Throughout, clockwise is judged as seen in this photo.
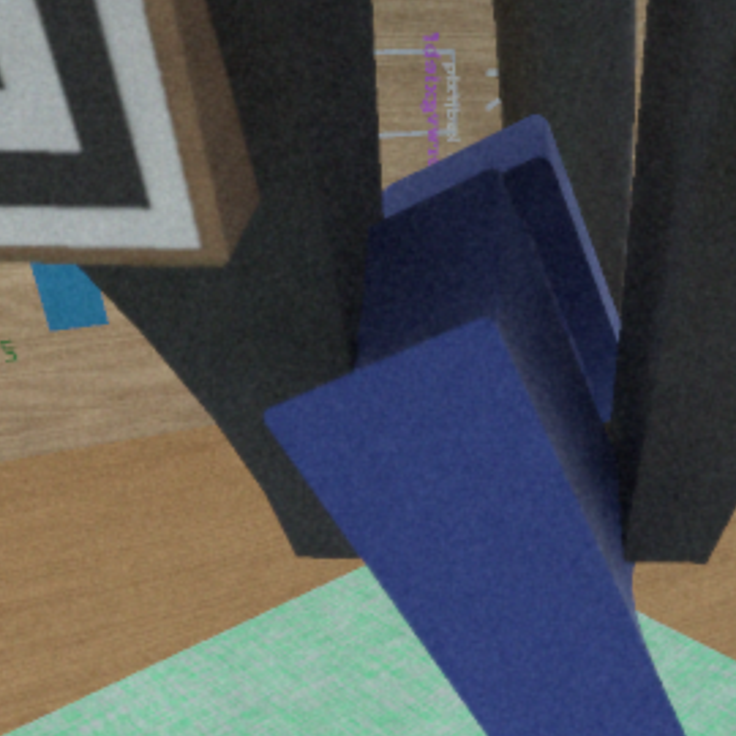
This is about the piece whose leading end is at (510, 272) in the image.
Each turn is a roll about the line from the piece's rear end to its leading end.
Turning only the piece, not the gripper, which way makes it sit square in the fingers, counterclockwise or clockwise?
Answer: clockwise

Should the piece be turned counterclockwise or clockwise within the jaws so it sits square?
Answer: clockwise
